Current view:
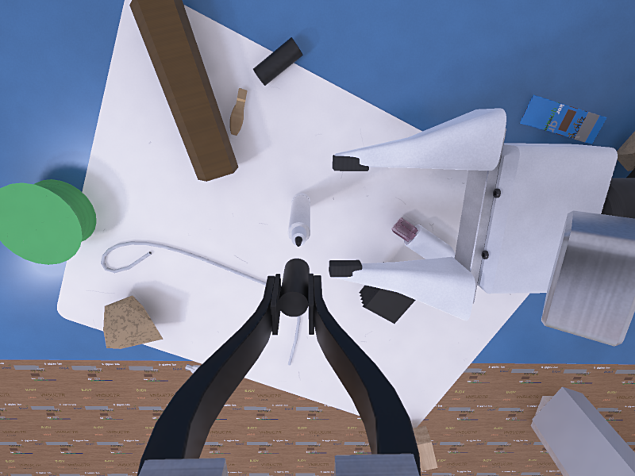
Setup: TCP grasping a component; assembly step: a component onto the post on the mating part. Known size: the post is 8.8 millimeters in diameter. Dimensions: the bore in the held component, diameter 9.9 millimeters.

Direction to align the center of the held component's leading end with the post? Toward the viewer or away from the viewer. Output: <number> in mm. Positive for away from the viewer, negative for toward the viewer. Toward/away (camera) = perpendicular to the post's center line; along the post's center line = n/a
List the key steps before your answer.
Leading end at [297, 269], post at [298, 244]
Gap along the axis ≈ 24.6 mm
Pushed straight on, it lands at [298, 247]
Its miss has a component of 2.6 px away from the viewer
Scale that way ≈ 1.67 px/mm
Offset = 2.6 / 1.67 = 1.6 mm
Answer: -1.6
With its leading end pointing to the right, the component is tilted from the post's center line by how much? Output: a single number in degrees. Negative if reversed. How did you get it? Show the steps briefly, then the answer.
Leading end at [297, 269]
20 mm back along its center line: [294, 291]
If it were straight, that would be at [295, 292]
The difference has a component of 0.9 px to the left
At about 2.36 px/mm, that's 0.9 / 2.36 = 0.4 mm
Its back end leans asin(0.4 / 20) = 1° that way, so its leading end points to the right
Answer: 1
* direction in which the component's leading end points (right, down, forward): [0.00, -0.39, 0.92]
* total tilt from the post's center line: 1°
